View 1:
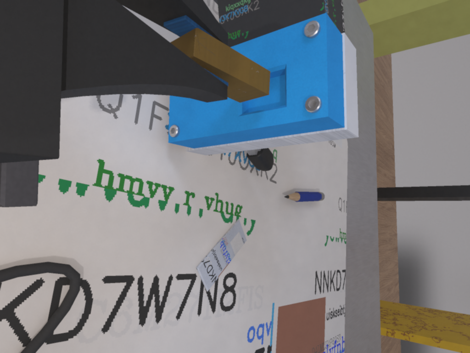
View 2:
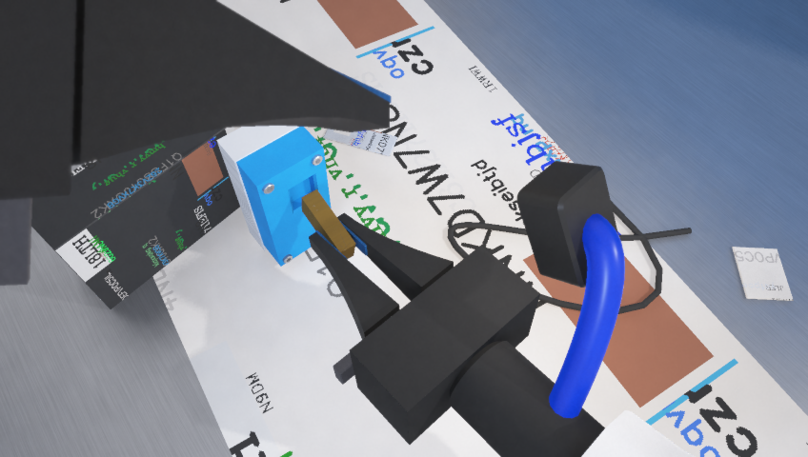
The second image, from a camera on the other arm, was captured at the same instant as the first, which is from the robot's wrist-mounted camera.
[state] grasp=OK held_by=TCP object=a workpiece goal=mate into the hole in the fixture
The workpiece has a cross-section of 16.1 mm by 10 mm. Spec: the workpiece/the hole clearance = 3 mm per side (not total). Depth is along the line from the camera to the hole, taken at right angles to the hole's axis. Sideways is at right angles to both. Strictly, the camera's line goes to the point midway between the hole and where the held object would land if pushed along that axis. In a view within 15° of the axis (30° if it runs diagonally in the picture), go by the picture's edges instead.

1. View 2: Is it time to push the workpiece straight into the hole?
No. Tilt the workpiece's back end 5° right and 6° towards the camera, pivoting on its leading end. Then push it straight in.
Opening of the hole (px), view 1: (261, 91)
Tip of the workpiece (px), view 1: (255, 87)
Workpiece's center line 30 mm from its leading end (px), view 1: (201, 60)
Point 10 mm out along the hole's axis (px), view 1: (248, 84)
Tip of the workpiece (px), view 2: (309, 200)
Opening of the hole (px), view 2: (304, 194)
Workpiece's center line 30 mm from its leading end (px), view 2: (338, 240)
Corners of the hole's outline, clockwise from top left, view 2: (289, 190), (314, 175), (317, 198), (294, 212)
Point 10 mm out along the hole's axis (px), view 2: (314, 205)
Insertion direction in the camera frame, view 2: [-0.63, -0.67, 0.38]
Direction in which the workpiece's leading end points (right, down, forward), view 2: [-0.58, -0.77, 0.29]
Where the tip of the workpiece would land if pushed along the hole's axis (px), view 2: (304, 194)
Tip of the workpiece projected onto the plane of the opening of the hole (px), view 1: (260, 91)
